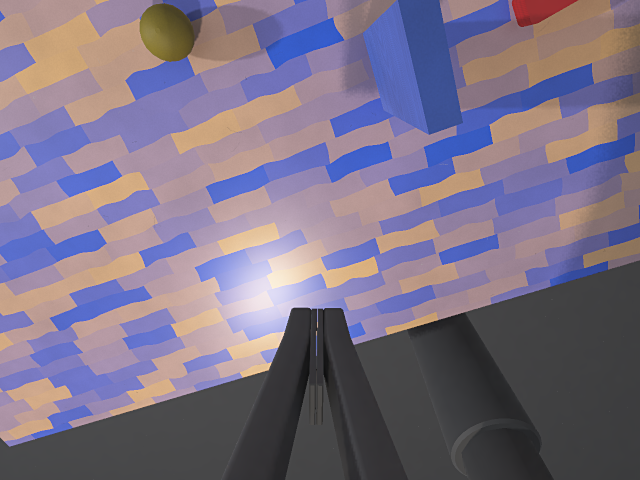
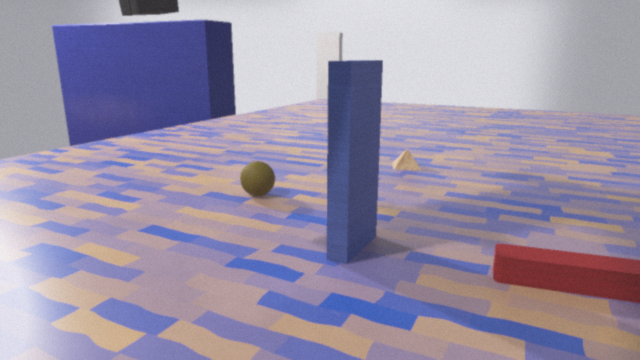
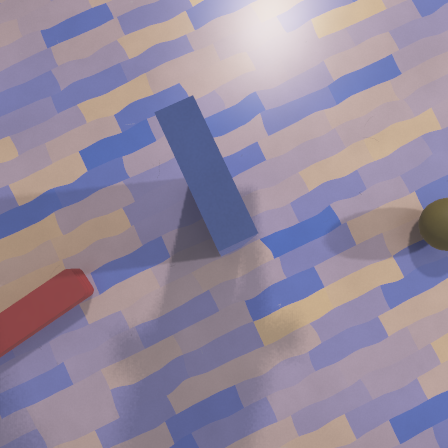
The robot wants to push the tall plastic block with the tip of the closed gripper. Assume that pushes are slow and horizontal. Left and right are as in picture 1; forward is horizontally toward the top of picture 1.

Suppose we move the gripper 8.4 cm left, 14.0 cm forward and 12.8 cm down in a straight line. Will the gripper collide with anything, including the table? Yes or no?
Yes
